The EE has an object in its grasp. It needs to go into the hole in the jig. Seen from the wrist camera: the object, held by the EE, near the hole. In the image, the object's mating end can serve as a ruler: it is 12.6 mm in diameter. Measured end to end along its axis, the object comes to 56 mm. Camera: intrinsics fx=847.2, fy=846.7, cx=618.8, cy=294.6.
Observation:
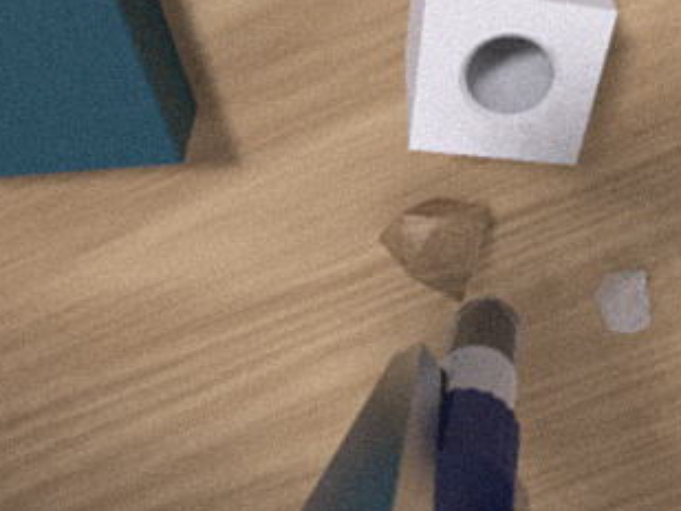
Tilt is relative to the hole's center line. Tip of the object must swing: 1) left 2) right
1
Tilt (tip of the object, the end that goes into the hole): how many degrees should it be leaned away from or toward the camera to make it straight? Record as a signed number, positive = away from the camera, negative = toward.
-19°
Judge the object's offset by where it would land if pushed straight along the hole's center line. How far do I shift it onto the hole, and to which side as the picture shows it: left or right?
10 mm to the right
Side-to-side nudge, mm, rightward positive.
10 mm
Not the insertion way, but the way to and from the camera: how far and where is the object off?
34 mm too far from the camera
